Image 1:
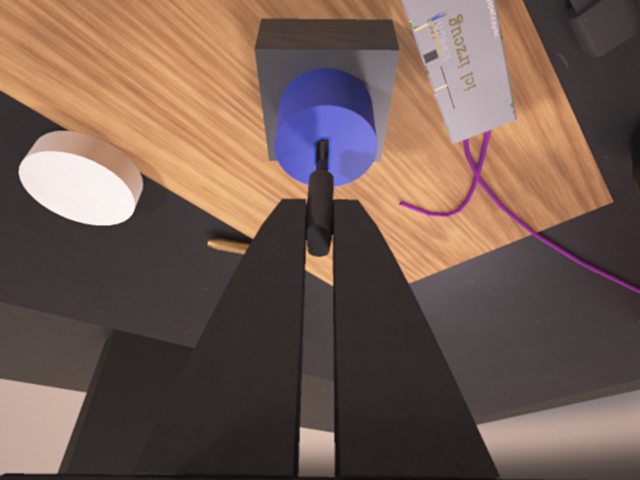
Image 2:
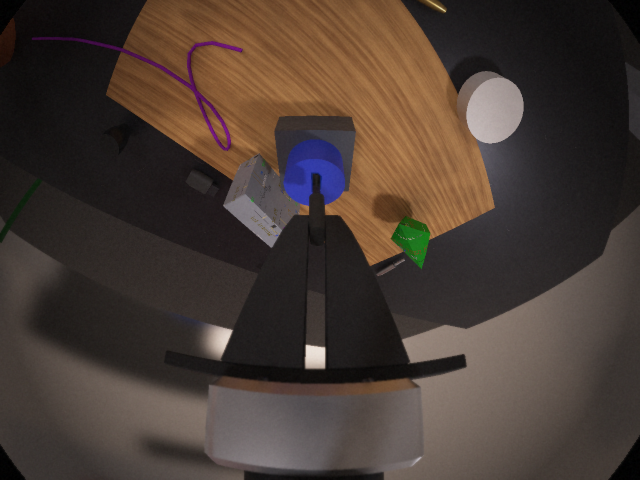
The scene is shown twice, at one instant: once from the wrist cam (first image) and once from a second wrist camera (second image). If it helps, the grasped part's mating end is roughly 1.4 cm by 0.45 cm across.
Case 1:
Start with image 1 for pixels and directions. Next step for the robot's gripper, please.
It's lined up and straight, so slide it straight in.
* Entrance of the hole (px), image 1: [322, 154]
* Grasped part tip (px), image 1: [322, 173]
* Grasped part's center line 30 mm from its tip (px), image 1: [319, 235]
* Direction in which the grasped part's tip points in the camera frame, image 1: [0.04, -0.78, 0.63]
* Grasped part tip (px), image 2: [316, 194]
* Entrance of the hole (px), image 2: [316, 182]
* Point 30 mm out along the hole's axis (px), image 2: [315, 216]
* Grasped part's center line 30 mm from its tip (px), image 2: [317, 233]
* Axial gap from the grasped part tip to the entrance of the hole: 11 mm
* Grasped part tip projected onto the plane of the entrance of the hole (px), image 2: [316, 182]
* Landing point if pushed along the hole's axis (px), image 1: [322, 153]
